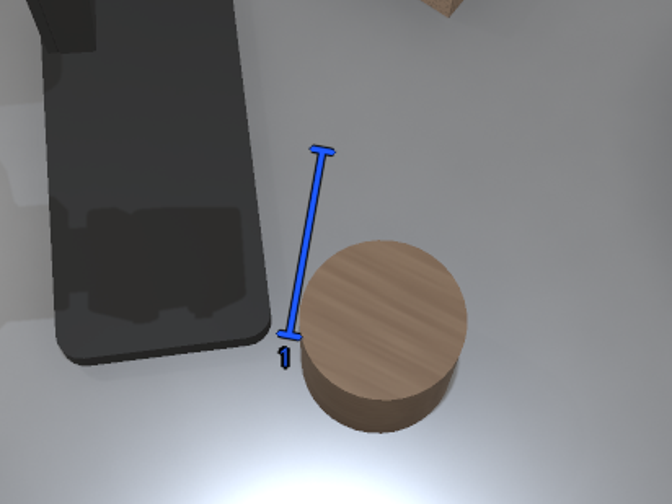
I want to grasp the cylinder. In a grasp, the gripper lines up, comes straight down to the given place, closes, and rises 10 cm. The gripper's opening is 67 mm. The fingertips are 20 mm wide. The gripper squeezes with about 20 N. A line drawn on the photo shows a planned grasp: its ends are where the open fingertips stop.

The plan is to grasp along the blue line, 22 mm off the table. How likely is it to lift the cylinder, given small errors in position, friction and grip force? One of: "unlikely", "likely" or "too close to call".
unlikely
